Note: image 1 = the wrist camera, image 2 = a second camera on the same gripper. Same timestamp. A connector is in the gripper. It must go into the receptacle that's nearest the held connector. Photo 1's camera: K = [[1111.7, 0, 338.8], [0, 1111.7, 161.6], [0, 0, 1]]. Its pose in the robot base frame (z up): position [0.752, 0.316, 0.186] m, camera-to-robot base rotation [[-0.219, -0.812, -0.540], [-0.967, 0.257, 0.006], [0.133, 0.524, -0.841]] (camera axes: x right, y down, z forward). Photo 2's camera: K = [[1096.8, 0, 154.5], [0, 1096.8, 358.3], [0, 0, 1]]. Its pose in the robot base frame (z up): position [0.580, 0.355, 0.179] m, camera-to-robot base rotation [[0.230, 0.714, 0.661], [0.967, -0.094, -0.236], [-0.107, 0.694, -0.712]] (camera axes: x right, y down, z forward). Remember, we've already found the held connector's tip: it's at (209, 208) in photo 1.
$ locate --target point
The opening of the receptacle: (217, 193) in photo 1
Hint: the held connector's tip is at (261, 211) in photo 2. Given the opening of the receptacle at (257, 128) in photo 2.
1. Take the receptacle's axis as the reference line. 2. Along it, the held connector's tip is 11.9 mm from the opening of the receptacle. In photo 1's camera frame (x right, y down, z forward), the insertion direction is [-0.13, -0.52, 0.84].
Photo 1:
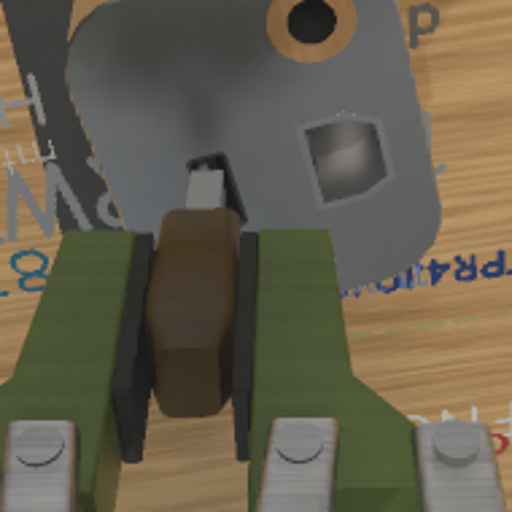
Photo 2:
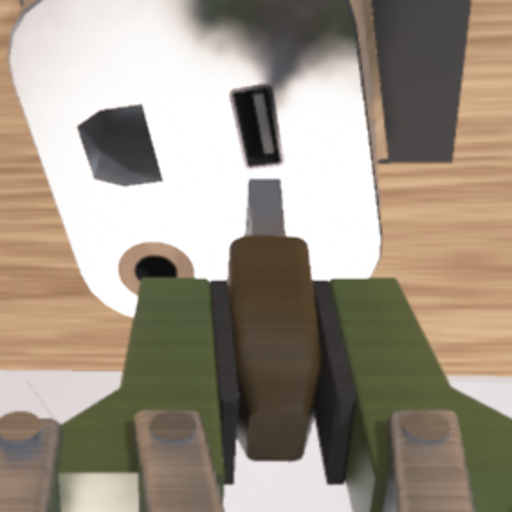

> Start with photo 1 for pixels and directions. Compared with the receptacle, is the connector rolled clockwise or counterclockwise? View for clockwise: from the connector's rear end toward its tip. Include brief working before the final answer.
Across its tip, its midline runs from (192, 208) to (225, 207)
Matched to the receptacle, that would run from (193, 211) to (224, 204)
So it's rolled about 13° clockwise
Answer: Clockwise
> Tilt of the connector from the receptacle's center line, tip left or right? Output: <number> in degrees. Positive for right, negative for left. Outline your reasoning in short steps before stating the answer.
Tip at (209, 208)
30 mm back along its center line: (194, 337)
If it were straight, that would be at (218, 353)
The difference has a component of 22.8 px left
At about 8.77 px/mm, that's 22.8 / 8.77 = 2.6 mm
Its rear end leans asin(2.6 / 30) = 5° that way, so its tip points right
Answer: 5
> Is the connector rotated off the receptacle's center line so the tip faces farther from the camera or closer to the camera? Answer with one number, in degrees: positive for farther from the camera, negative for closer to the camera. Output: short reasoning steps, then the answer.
If it were straight, the connector would be seen about 34° from end-on
It's seen about 30° from end-on
Its rear end leans 34 - 30 = 4° closer to the camera, so its tip points farther from the camera
Answer: 4
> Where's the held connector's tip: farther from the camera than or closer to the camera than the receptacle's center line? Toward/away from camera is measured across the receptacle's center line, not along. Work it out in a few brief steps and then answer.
Photo 1: tip at (209, 208), receptacle at (217, 193)
Photo 2: tip at (261, 211), receptacle at (257, 128)
Let g be the gap along the axis, d the offset away from photo 1's camera, and s the offset to the right in photo 1
s ≈ -1.4 mm
In photo 1 it looks 2.0 mm out along the axis: 0.55 g + 0.84 d + 0.01 s = 2.0
In photo 2 it looks 10.9 mm out along the axis: 0.53 g - 0.85 d + 0.01 s = 10.9
Solving: g = 11.9 mm, d = -5.4 mm
Answer: Closer
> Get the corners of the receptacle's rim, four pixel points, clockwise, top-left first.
(189, 163), (222, 155), (244, 221), (213, 229)
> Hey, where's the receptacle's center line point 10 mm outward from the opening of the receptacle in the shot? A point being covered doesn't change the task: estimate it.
(220, 231)
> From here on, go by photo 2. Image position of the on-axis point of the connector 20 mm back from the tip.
(269, 318)
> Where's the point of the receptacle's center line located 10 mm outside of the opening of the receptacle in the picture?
(254, 169)
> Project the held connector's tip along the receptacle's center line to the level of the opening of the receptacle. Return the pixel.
(264, 161)
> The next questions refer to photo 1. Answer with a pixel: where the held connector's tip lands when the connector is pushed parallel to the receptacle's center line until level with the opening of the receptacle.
(206, 163)
